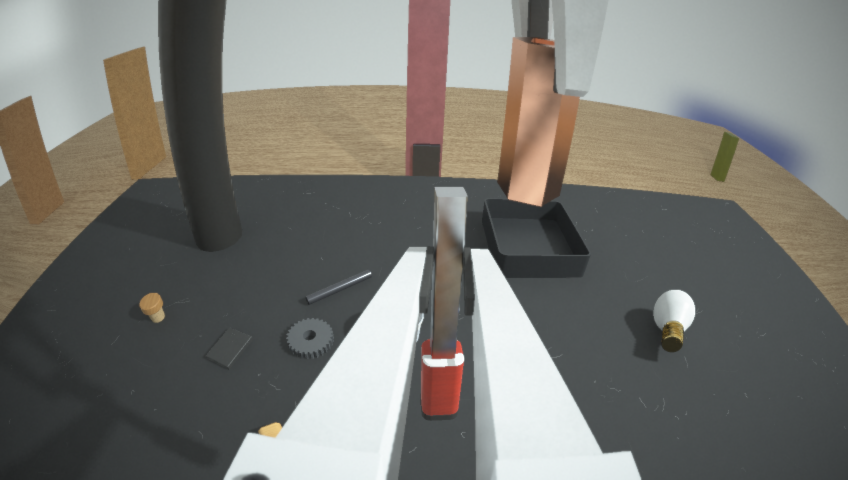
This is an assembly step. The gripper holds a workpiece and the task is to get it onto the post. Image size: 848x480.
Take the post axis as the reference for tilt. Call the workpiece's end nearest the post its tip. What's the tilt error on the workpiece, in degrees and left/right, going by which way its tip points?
2° left

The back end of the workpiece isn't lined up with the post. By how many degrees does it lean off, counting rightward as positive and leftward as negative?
+2°

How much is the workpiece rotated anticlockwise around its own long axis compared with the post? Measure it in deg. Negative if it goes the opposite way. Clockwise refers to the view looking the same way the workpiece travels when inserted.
-24

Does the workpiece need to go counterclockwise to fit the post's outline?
Yes

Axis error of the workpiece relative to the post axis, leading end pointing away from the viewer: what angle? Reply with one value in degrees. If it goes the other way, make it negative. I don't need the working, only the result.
+11

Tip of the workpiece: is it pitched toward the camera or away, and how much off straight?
Away, 11°

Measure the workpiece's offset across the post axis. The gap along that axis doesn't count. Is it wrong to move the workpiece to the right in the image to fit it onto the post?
Yes

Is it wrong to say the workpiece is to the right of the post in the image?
No

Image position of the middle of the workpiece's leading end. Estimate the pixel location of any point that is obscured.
(528, 189)

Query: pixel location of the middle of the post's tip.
(450, 191)

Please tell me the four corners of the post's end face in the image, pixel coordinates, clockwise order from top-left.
(434, 186), (463, 186), (467, 196), (437, 196)

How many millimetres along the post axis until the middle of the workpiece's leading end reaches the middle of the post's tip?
2.0 mm

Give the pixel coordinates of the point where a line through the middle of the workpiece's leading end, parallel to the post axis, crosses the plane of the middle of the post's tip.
(527, 195)

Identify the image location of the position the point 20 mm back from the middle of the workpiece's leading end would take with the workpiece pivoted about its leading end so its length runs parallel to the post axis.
(534, 127)
